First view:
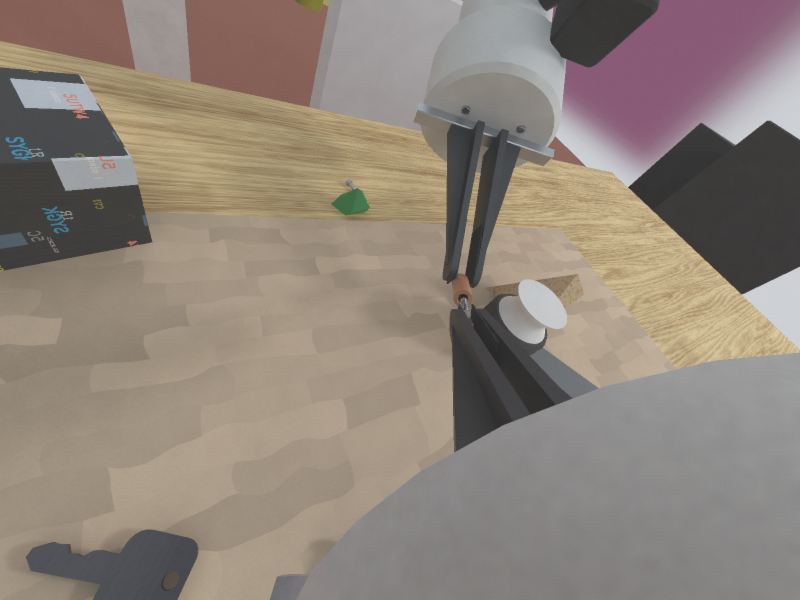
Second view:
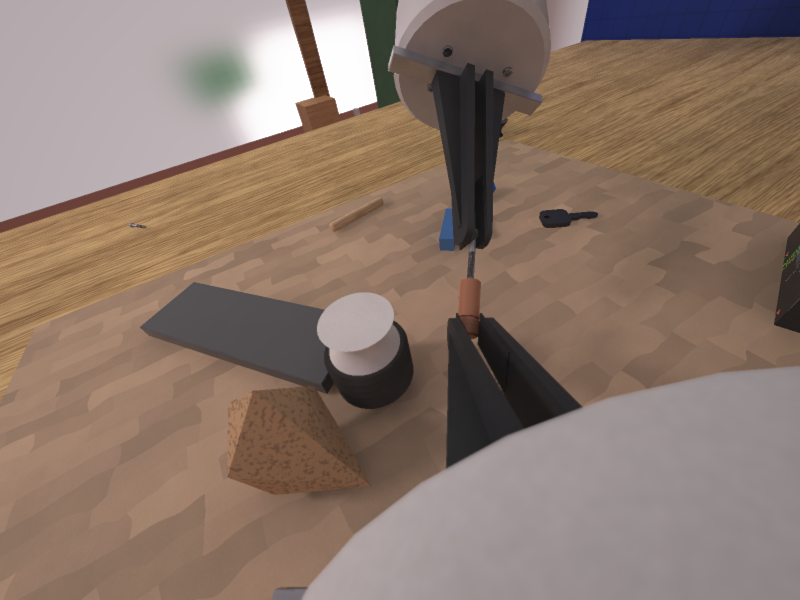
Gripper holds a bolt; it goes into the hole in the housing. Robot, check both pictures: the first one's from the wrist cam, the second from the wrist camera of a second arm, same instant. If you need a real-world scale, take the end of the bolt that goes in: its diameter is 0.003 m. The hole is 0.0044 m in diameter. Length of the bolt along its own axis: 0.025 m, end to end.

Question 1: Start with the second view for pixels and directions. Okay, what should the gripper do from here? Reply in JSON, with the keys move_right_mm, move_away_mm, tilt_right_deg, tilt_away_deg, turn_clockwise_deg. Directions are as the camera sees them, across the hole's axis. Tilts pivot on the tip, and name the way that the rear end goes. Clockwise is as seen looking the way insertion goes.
{"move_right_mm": 0.2, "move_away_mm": 0.1, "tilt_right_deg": 0, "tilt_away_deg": 0, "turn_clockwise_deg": 0}
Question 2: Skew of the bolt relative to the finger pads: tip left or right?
Left
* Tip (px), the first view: (463, 300)
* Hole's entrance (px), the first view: (462, 298)
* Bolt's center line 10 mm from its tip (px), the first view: (465, 310)
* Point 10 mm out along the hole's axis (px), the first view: (464, 308)
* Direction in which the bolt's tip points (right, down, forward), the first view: [0.11, -0.40, 0.91]
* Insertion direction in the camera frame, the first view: [0.11, -0.40, 0.91]
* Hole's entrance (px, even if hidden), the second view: (470, 282)
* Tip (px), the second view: (470, 278)
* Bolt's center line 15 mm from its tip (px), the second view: (472, 248)
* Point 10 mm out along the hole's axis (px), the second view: (471, 262)
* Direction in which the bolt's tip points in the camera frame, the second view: [-0.14, 0.92, -0.37]
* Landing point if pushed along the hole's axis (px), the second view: (470, 282)
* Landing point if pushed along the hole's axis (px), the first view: (463, 298)
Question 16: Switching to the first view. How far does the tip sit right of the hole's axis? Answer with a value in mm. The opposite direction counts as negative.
0.2
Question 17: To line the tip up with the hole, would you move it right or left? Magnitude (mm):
Left, 0.2 mm
